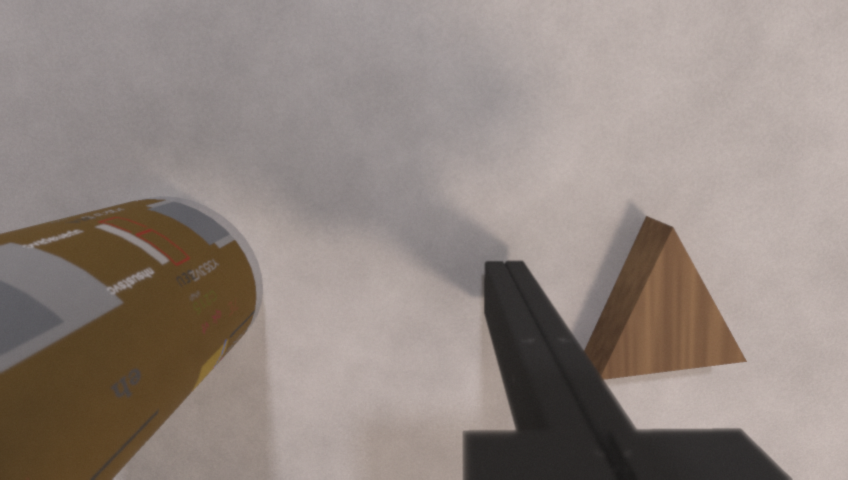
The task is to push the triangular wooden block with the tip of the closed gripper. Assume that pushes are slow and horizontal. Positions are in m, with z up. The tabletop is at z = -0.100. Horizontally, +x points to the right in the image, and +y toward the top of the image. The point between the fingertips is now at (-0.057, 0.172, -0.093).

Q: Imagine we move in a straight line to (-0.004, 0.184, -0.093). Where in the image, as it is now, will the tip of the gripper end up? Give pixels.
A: (691, 251)

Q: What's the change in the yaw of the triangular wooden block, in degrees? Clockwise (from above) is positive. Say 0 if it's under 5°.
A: 43

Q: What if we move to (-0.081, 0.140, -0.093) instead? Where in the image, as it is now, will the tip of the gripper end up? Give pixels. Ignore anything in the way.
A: (420, 382)

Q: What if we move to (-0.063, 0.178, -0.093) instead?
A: (481, 268)

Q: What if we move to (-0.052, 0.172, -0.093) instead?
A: (518, 287)

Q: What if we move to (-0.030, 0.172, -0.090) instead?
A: (600, 293)
